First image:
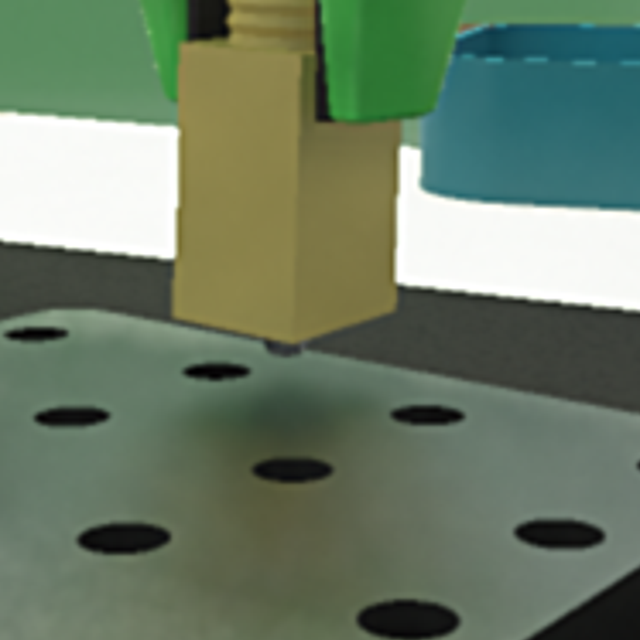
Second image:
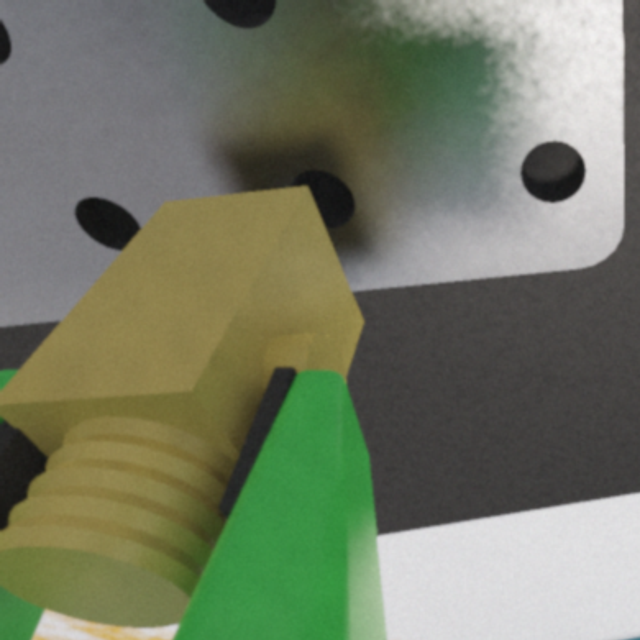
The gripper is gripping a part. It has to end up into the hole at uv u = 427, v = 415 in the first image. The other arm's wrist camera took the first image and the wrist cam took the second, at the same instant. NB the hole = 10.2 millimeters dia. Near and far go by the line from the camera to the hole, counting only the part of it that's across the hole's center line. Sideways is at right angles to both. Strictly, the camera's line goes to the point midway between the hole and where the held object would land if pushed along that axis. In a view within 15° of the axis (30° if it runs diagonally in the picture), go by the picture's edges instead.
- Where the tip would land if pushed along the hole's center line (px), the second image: [288, 236]
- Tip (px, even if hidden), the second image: [283, 246]
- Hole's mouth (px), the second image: [109, 225]
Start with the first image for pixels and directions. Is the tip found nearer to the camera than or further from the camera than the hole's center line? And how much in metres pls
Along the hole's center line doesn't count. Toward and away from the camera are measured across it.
Further, 0.0215 m
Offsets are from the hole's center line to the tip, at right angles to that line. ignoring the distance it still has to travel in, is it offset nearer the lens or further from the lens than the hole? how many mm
further from the lens, 21.5 mm
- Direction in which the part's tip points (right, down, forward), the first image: [-0.03, 1.00, 0.07]
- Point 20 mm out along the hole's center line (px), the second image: [42, 300]
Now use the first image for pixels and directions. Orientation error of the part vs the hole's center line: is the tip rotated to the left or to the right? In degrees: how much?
Left, 1 degree
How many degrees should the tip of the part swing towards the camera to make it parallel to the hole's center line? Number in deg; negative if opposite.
1
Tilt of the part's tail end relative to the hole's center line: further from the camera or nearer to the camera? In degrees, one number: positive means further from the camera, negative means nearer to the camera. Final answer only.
-1
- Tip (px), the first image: [285, 352]
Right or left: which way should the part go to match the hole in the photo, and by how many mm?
Right, 20.2 mm
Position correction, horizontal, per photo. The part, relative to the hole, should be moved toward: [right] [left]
Right
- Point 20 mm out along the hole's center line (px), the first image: [430, 269]
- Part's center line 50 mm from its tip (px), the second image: [143, 504]
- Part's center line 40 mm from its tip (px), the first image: [292, 83]
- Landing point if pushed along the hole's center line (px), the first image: [284, 372]
